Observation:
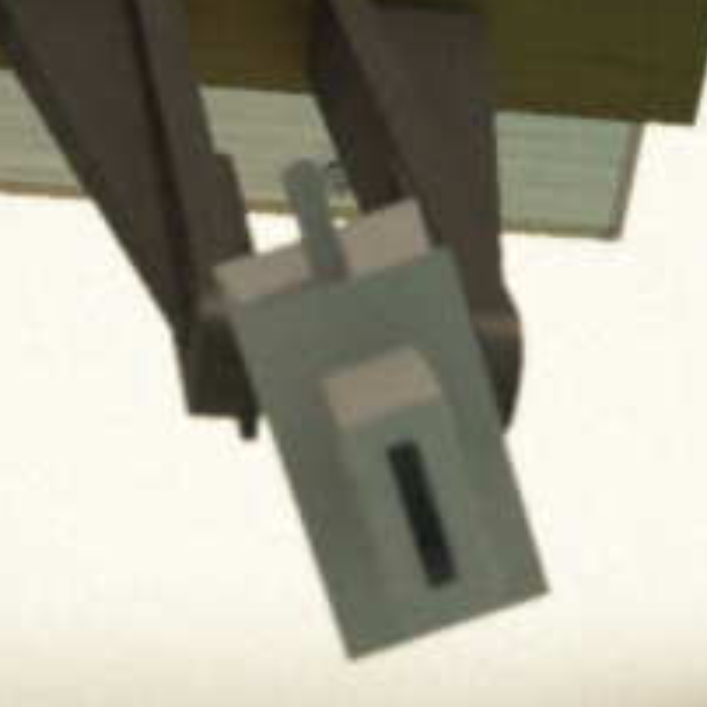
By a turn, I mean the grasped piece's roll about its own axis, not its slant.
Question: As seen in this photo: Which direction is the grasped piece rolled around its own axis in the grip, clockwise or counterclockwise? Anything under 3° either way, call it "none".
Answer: counterclockwise

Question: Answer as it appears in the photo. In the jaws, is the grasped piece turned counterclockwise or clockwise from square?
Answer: counterclockwise

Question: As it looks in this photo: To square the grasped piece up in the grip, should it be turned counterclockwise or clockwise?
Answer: clockwise

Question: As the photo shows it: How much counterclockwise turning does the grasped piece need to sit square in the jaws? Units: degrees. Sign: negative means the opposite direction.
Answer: -24
